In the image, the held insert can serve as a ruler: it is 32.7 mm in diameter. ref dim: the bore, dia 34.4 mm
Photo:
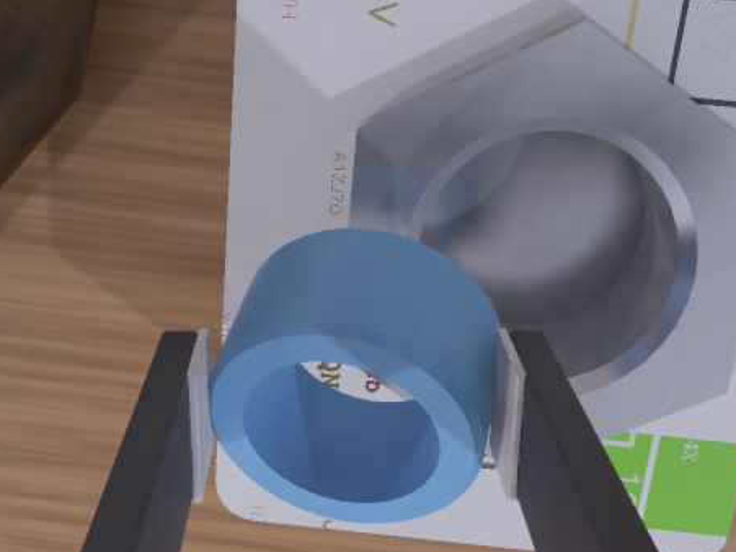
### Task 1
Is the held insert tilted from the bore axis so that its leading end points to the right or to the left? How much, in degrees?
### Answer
right, 13°

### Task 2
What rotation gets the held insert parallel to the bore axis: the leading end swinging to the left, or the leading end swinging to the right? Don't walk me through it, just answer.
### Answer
left
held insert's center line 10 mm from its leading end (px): x=354, y=391
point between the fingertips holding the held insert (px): x=352, y=387
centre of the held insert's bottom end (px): x=371, y=335
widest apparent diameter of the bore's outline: 267 px
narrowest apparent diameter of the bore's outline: 248 px
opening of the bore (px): x=547, y=265
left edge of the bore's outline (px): x=418, y=282
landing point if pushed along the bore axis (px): x=375, y=301

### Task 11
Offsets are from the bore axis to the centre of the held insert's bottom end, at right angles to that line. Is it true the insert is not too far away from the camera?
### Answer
No

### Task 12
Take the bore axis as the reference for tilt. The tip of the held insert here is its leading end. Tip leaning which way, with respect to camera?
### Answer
Toward the camera.

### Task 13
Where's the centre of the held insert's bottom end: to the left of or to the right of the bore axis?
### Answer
left
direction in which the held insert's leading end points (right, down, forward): [0.24, -0.69, 0.68]
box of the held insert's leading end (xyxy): [245, 228, 503, 427]
